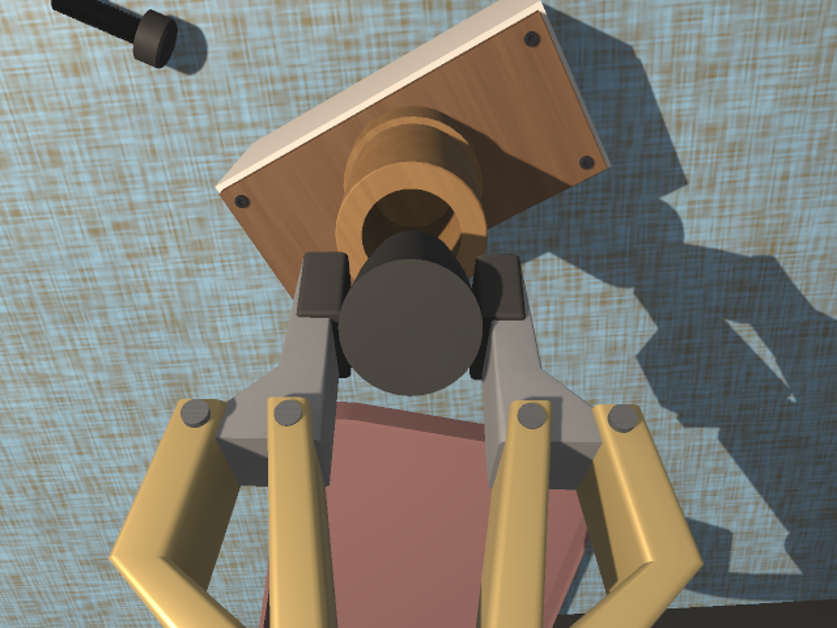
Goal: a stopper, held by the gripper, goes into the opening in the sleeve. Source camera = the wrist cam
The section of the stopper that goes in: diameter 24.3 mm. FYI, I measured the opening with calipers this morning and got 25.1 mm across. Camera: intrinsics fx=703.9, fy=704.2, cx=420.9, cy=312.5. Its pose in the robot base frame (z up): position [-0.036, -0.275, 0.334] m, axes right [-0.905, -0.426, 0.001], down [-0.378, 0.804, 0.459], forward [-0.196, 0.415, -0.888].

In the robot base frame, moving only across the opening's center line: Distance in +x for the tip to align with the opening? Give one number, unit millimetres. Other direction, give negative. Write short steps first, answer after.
Move right ≈ -0.7 mm, along [-0.92, -0.40, 0.00]
Move away from the camera ≈ -3.0 mm, along [-0.40, 0.92, 0.00]
x: -0.7 × -0.92 + -3.0 × -0.4 = 1.8 mm
Final answer: 1.8

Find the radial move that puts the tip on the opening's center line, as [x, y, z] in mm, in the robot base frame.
[1.9, -2.5, 0.0]

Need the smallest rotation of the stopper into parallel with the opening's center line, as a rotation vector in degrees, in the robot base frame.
[-9, -4, 0]

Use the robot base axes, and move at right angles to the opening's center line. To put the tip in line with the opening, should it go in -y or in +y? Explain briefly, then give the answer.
Move right ≈ -0.7 mm, along [-0.92, -0.40, 0.00]
Move away from the camera ≈ -3.0 mm, along [-0.40, 0.92, 0.00]
y: -0.7 × -0.4 + -3.0 × 0.92 = -2.5 mm
Final answer: -y

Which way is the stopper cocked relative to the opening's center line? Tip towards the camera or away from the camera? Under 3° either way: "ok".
Away

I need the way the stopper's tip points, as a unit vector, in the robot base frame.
[-0.08, 0.16, -0.98]
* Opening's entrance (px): (411, 237)
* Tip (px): (413, 274)
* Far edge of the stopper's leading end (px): (412, 316)
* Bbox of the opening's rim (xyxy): [362, 189, 461, 282]
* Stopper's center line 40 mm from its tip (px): (410, 328)
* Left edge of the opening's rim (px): (361, 235)
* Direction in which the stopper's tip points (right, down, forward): [0.00, -0.29, 0.96]
